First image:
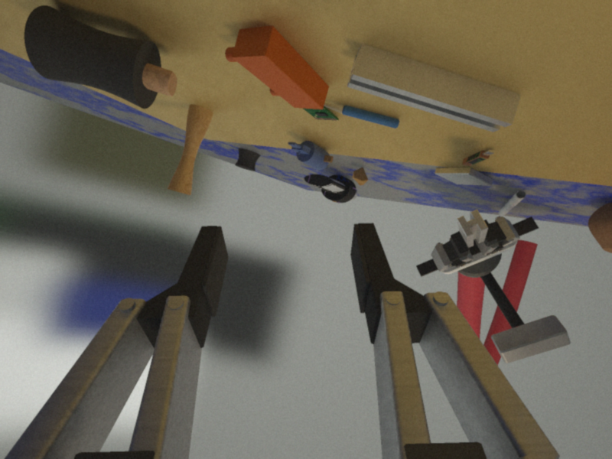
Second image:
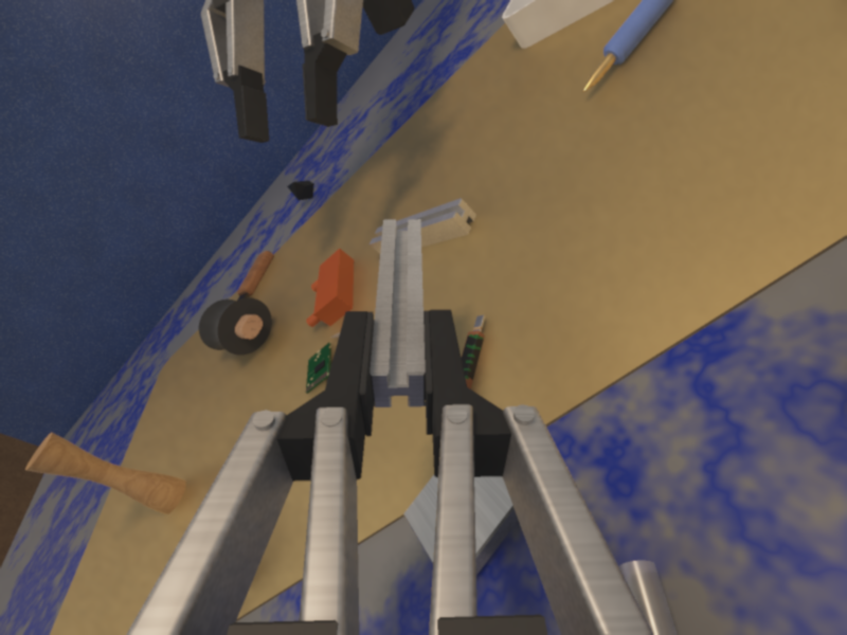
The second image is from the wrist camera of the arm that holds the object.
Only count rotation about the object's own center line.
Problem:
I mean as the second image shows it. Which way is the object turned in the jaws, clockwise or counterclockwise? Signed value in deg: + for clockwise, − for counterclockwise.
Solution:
0
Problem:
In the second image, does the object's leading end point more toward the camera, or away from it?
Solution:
Away
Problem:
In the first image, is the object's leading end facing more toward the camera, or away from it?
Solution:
Toward
